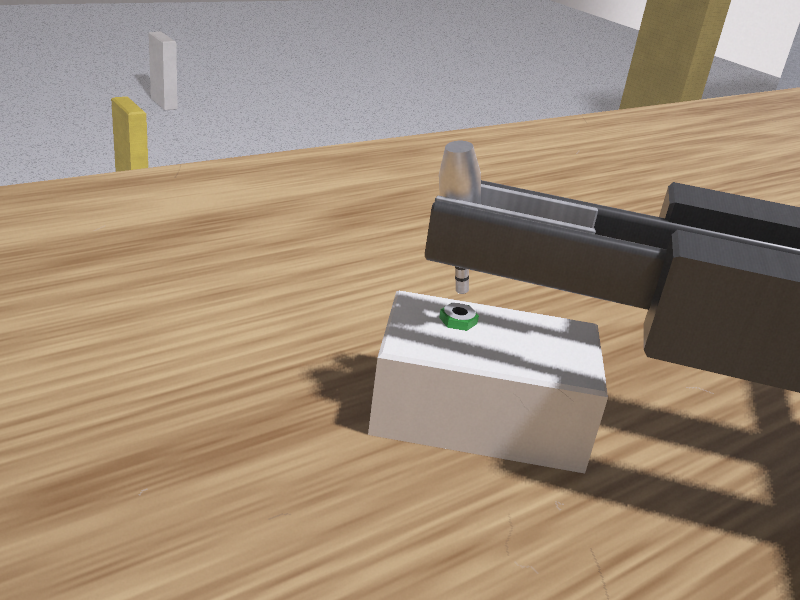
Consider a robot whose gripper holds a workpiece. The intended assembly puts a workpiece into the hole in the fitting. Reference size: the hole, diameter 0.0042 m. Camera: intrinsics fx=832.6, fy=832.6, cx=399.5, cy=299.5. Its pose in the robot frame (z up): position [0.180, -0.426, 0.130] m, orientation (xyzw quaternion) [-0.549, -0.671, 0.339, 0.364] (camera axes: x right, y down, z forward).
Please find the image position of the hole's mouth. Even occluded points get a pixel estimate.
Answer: (459, 311)
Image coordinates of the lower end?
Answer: (462, 291)
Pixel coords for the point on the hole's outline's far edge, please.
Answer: (460, 307)
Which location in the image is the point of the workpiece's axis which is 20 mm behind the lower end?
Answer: (460, 224)
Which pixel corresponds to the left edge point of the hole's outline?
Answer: (452, 309)
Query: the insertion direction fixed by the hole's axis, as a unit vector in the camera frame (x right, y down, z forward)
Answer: [-0.12, 0.86, 0.50]
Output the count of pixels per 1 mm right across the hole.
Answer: 3.8
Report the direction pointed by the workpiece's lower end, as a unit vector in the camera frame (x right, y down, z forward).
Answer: [0.06, 0.81, 0.58]
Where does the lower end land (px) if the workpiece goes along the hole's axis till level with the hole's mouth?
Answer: (457, 316)
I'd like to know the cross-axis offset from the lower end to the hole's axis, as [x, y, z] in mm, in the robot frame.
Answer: [-2.7, 0.3, 0.0]
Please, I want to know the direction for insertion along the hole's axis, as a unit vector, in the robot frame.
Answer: [0.00, 0.00, -1.00]
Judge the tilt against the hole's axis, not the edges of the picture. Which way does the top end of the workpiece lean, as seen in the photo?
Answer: Left
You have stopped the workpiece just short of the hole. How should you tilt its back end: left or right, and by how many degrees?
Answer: Right, 9.3°
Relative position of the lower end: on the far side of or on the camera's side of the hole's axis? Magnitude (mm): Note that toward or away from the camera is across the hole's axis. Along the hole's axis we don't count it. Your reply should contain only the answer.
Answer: 2.7 mm to the camera's side
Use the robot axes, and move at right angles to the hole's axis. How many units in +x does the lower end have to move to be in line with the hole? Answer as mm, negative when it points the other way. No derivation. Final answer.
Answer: -2.7
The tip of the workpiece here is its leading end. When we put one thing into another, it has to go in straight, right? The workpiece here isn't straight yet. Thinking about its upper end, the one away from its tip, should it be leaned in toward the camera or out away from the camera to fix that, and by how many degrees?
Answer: Out away from the camera, 6.4 degrees.
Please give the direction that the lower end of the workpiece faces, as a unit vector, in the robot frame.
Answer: [-0.11, 0.16, -0.98]
